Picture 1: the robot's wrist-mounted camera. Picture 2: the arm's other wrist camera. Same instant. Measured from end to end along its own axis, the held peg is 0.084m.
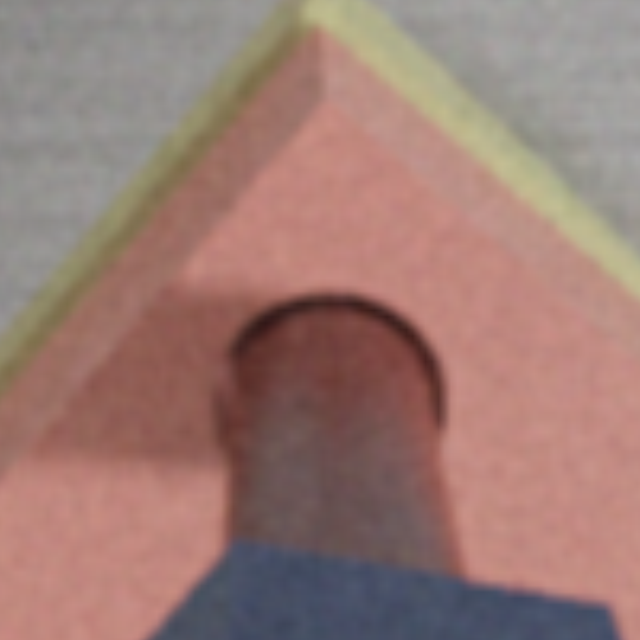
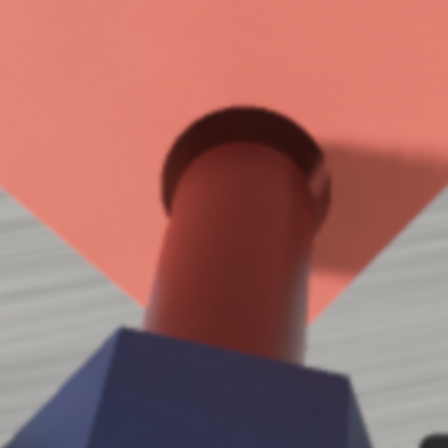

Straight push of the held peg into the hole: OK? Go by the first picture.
Yes. It's lined up and straight, so guide it straight in.
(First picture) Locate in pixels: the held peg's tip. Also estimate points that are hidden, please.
(329, 400)
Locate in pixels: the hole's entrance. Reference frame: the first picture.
(329, 405)
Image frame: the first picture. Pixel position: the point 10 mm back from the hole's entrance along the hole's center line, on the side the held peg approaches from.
(332, 451)
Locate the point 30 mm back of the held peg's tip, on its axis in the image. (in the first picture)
(340, 559)
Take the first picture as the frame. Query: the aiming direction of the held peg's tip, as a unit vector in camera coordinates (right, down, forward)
[0.00, -0.31, 0.95]
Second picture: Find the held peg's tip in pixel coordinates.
(244, 205)
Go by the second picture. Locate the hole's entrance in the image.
(245, 188)
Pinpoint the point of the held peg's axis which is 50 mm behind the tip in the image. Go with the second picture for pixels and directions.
(209, 431)
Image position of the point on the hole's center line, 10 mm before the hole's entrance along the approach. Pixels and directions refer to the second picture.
(240, 223)
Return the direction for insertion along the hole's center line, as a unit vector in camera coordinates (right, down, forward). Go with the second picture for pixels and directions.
[0.03, -0.40, 0.91]
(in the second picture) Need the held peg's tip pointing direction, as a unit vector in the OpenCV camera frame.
[0.03, -0.40, 0.91]
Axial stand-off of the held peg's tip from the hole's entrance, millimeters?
2 mm
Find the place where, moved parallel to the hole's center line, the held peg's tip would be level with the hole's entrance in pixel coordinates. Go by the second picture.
(245, 198)
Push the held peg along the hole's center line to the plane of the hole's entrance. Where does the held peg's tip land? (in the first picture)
(329, 391)
